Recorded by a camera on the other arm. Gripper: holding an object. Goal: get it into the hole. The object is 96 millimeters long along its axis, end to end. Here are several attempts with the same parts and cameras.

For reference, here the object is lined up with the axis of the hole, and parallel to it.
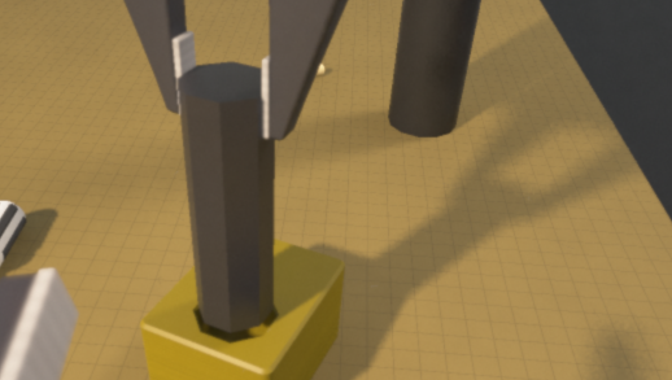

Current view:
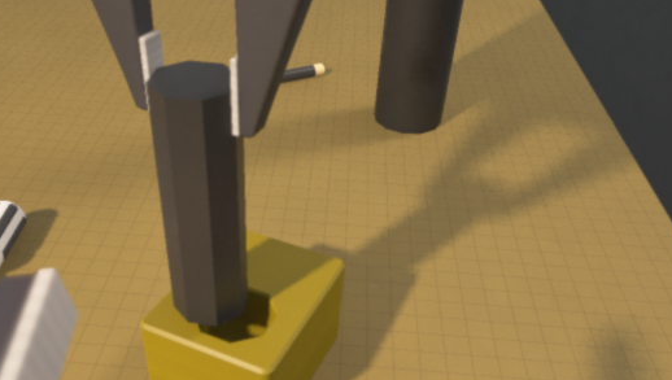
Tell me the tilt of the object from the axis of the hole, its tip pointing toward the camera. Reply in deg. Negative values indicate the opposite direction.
0
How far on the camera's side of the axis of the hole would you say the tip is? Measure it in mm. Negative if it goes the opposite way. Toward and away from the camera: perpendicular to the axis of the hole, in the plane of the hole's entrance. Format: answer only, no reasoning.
-6.2

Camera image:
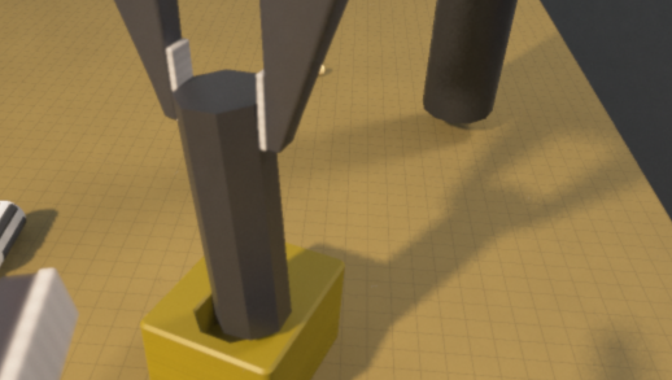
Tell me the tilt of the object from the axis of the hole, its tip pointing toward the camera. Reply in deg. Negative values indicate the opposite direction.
0
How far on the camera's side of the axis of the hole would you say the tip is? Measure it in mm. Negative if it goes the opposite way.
3.9

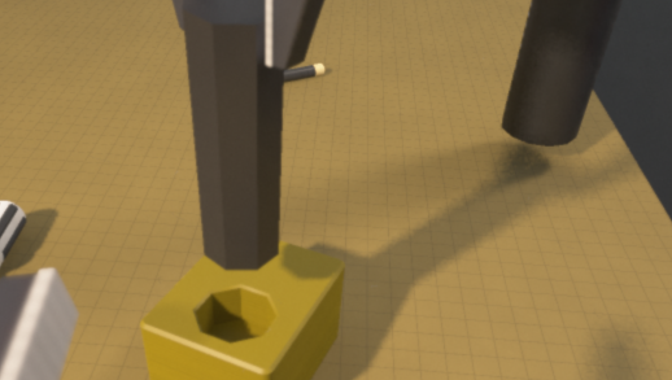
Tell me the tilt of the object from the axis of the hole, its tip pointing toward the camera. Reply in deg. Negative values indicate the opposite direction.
-7
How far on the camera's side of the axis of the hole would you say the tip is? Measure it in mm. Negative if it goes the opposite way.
-7.1

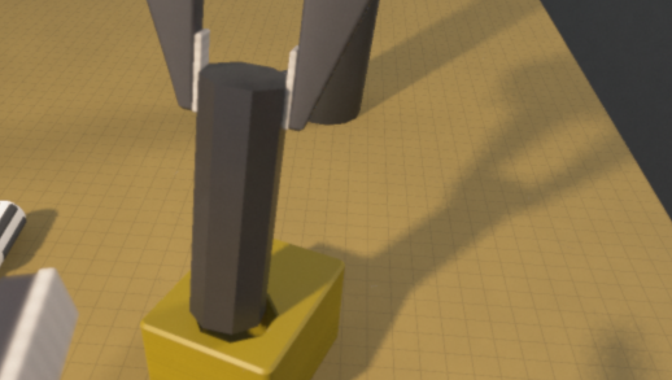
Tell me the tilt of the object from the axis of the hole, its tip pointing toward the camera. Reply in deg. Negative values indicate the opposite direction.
6
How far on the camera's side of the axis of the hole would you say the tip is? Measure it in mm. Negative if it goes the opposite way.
1.4

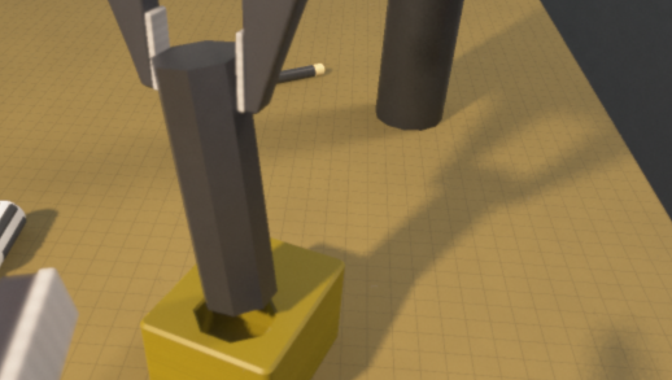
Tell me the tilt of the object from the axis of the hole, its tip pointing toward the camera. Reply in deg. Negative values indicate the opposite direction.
5
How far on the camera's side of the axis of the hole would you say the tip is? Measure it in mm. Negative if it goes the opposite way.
-2.9
